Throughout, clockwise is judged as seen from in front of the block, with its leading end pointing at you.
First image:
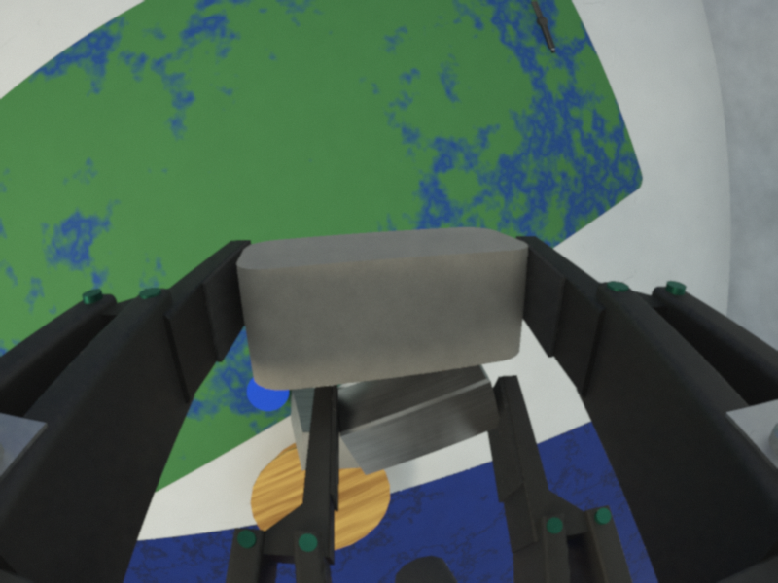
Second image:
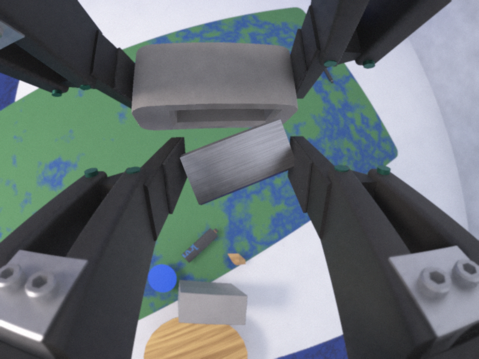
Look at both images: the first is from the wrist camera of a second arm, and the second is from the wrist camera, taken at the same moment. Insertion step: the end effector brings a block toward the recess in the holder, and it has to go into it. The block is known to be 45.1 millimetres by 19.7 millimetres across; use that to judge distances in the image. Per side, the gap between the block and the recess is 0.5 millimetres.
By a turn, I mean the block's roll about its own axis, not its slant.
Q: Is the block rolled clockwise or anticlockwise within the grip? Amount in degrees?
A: anticlockwise, 7°
